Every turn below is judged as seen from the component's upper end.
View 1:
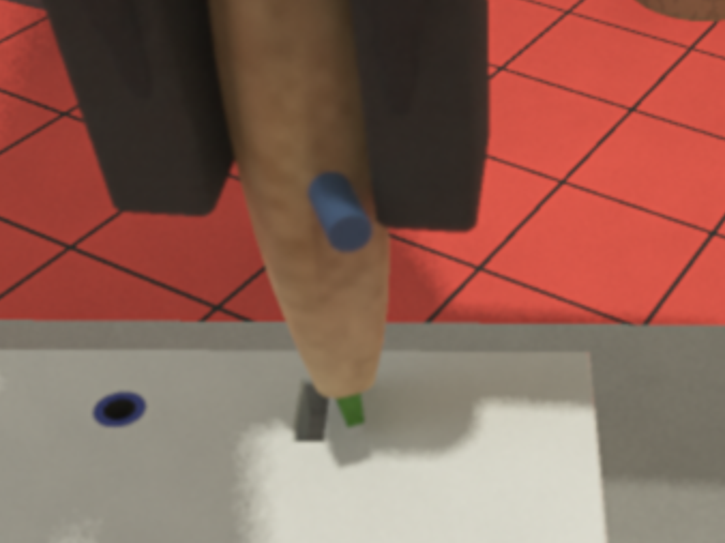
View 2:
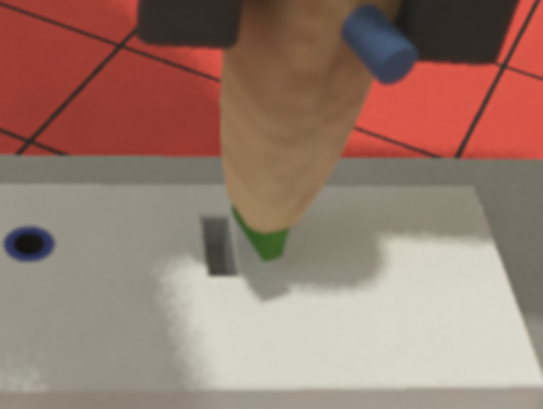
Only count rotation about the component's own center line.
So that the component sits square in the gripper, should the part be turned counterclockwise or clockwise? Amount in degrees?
26 degrees clockwise
